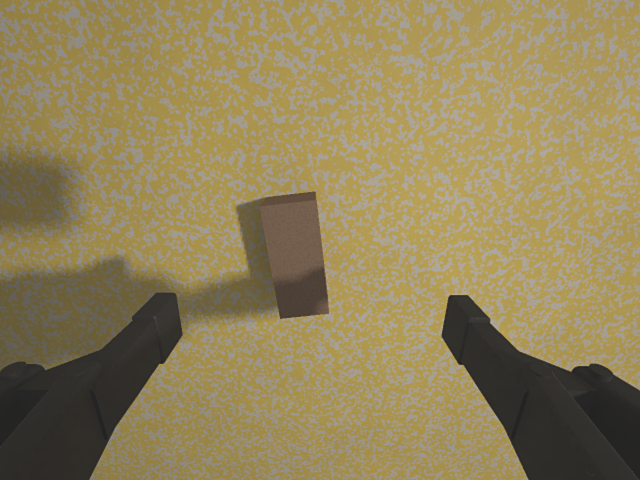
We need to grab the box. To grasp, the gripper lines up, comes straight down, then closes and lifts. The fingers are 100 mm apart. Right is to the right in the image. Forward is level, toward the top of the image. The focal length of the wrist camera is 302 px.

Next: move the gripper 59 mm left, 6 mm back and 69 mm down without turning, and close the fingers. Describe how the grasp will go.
A finger hits the box on the way in.

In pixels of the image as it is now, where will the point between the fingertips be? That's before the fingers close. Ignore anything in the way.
(215, 258)
